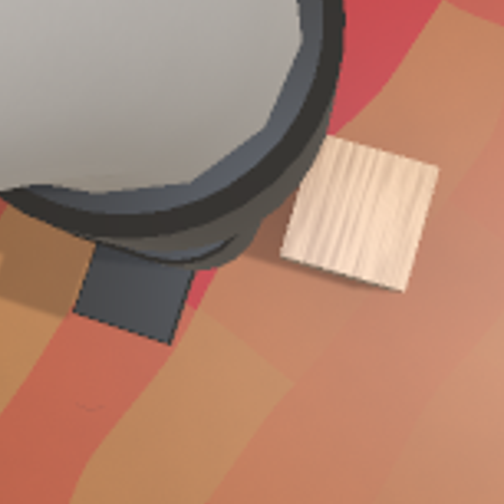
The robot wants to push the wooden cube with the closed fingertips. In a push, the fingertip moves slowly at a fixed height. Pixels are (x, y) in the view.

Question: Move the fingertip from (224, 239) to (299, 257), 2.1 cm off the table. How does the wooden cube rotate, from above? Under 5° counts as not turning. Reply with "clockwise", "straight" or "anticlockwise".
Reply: anticlockwise
